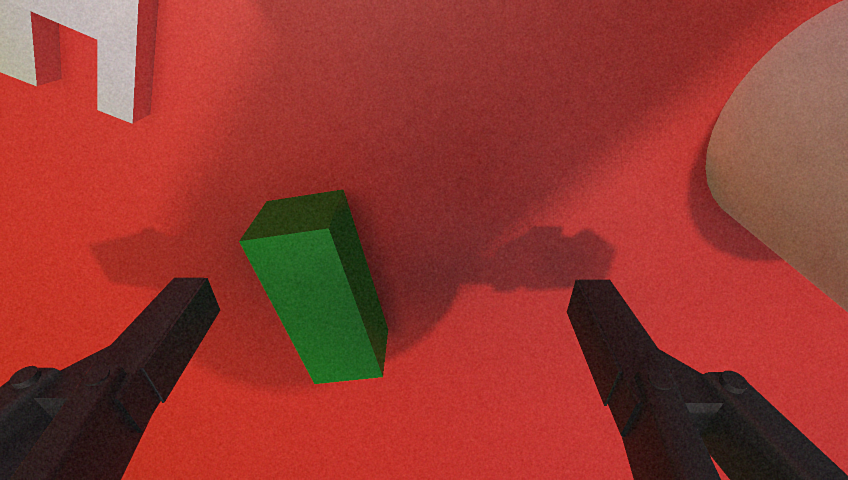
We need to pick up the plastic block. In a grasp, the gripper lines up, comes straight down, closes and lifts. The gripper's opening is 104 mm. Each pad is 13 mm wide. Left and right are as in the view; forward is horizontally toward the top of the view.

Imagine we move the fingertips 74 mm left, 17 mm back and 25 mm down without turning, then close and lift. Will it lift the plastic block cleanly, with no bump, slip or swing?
No

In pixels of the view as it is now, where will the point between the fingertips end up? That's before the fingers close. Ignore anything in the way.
(199, 282)

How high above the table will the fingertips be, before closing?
10 mm

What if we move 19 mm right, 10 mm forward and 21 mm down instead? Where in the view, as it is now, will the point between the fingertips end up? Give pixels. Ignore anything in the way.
(453, 227)
